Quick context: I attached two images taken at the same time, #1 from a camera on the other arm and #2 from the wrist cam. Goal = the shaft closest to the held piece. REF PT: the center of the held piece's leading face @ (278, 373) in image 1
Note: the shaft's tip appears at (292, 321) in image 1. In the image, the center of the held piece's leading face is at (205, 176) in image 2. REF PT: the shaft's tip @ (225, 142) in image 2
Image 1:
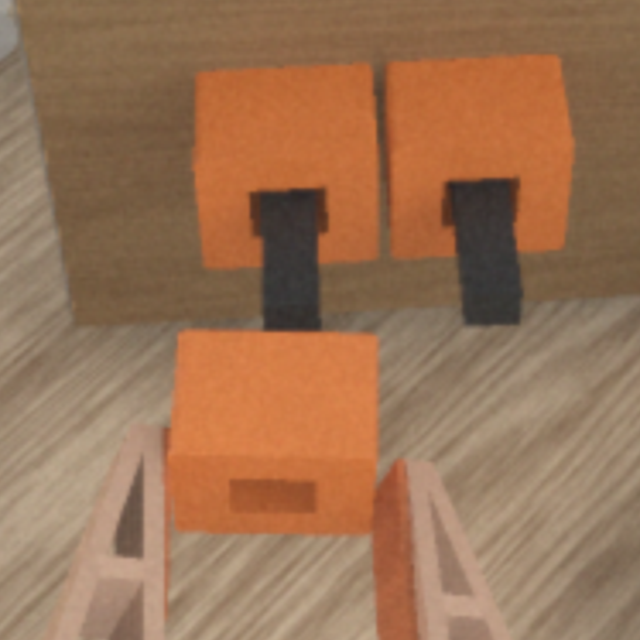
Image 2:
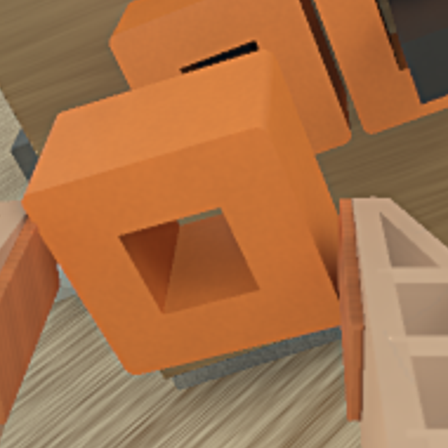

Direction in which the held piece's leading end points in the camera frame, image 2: [0.01, -0.62, 0.78]
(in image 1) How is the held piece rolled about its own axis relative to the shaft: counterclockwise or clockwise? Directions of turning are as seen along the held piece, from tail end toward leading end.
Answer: Clockwise
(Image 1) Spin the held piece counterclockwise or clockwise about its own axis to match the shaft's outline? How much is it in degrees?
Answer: Counterclockwise, 2°
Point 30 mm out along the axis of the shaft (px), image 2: (206, 257)
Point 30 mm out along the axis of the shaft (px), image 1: (297, 517)
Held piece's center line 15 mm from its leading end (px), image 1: (273, 478)
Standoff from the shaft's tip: 8.3 mm
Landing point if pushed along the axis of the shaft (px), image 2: (210, 148)
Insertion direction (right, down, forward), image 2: [-0.01, -0.51, 0.86]
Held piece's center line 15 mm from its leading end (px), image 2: (192, 249)
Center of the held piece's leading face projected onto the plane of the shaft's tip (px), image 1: (277, 322)
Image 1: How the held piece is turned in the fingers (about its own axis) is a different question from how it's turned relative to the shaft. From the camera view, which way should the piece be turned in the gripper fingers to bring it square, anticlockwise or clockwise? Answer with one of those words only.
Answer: clockwise
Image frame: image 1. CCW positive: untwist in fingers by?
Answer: -19°
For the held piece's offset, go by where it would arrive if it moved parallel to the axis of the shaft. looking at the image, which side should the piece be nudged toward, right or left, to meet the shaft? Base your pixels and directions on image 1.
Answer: right
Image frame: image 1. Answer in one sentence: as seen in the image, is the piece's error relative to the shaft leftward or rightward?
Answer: Its error is leftward.
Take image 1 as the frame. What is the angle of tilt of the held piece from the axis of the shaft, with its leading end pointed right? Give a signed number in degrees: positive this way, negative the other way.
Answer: +4
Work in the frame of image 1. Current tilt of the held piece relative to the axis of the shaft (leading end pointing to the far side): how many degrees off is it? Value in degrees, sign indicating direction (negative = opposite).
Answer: -7
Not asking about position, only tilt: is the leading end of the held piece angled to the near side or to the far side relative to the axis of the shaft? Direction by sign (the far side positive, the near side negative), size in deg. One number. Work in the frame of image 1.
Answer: -7
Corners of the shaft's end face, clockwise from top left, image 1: (261, 306), (320, 303), (321, 335), (264, 339)
